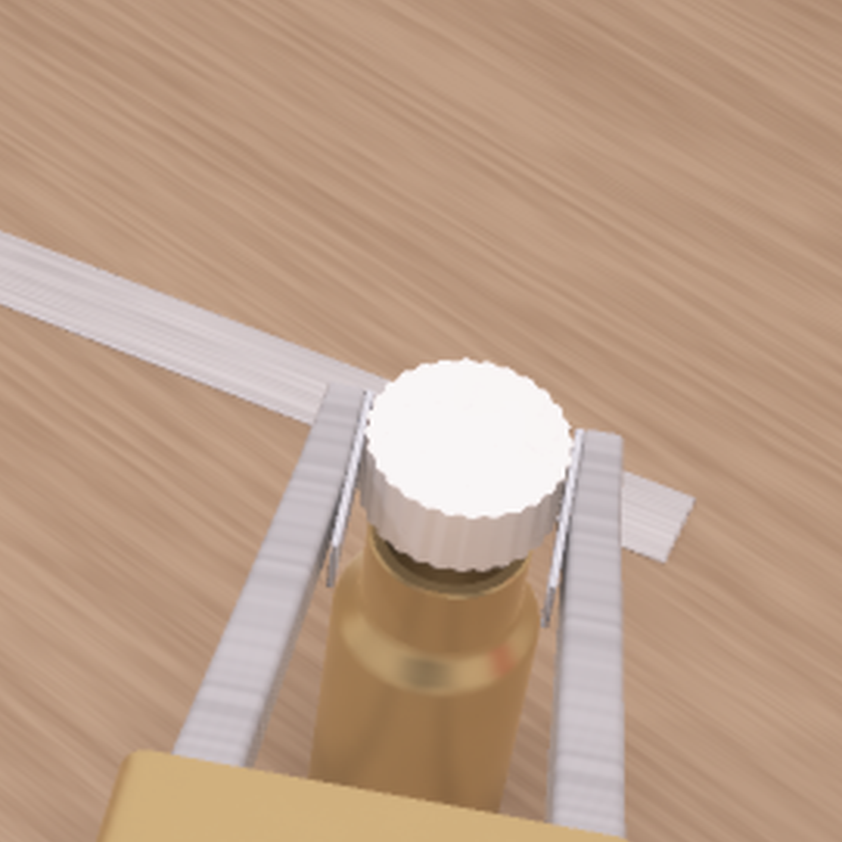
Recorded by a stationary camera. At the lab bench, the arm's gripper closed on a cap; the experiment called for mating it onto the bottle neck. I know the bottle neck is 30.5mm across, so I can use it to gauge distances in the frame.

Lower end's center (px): (458, 491)
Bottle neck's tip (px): (451, 531)
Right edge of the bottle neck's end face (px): (530, 545)
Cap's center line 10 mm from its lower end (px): (465, 455)
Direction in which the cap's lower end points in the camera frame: [-0.04, 0.61, 0.79]
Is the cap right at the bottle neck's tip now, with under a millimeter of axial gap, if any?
No
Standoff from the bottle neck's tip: 11.2 mm
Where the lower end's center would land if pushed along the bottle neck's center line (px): (451, 530)
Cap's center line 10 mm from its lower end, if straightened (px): (465, 455)
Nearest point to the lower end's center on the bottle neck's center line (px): (458, 491)
